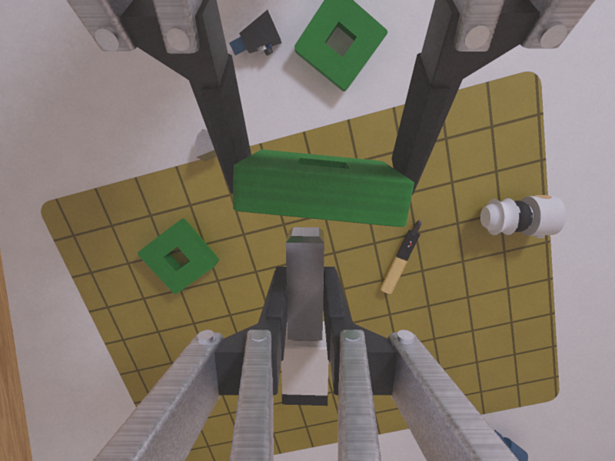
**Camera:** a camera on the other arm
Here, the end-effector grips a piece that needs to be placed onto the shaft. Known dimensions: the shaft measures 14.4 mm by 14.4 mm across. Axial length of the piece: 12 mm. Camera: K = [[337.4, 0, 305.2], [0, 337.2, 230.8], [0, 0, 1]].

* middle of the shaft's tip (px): (305, 231)
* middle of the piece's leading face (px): (318, 199)
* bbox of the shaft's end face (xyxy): [291, 227, 319, 236]
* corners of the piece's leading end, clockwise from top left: (259, 179), (377, 191), (407, 228), (230, 211)
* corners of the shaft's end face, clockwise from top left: (293, 227), (318, 227), (319, 236), (291, 235)
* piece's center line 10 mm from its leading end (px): (322, 170)
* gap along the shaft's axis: 15.6 mm
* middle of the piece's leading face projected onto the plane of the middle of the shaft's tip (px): (318, 241)
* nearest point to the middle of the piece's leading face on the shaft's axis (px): (305, 192)
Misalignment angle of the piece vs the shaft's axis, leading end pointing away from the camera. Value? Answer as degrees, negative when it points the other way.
-0.1
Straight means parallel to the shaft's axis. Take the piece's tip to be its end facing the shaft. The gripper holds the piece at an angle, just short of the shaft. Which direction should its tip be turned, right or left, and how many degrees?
Right, 5.2 degrees
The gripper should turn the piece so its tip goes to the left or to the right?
So the tip goes to the right.
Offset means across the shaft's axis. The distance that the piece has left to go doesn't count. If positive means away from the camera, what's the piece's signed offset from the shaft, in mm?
-10.9 mm
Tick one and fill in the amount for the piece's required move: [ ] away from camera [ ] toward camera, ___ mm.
Away from camera, 10.9 mm
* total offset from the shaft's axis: 11.9 mm
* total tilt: 5.2°
